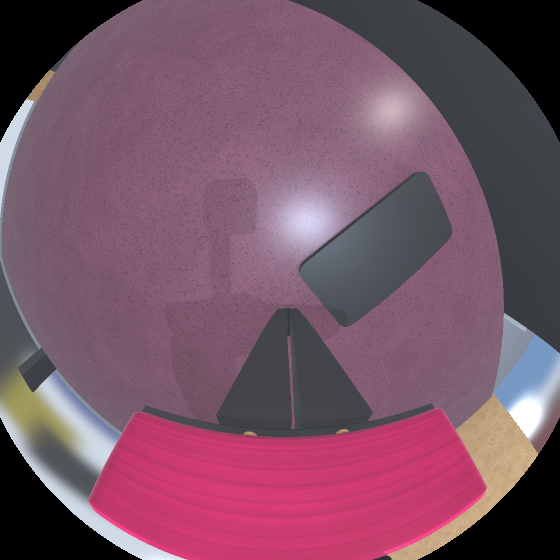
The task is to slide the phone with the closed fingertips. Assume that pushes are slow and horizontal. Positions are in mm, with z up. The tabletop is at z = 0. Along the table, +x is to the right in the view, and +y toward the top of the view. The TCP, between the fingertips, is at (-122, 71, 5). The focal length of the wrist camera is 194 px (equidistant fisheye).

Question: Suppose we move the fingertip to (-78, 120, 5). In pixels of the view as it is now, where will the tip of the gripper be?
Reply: (341, 261)

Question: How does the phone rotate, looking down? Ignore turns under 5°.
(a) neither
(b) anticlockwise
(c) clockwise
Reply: c

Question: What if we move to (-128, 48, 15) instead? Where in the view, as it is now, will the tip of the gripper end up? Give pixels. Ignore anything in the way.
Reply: (280, 342)
